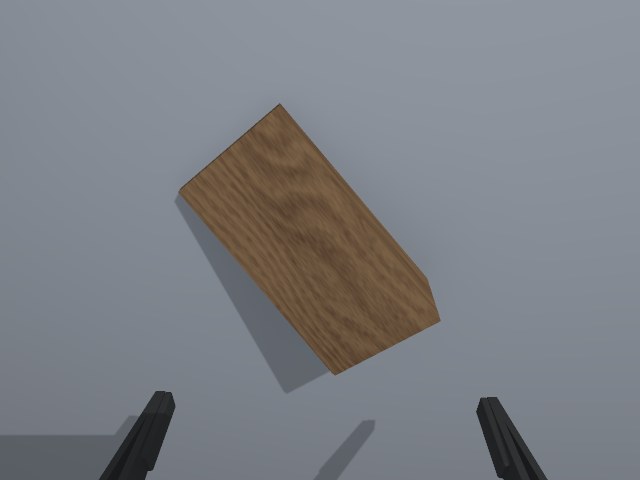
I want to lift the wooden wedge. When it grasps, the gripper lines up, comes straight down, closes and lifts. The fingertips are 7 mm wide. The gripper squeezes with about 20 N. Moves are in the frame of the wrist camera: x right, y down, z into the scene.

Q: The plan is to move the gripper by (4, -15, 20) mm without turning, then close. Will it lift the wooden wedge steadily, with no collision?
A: No.

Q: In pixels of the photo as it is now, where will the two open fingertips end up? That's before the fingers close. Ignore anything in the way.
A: (204, 334) and (466, 338)
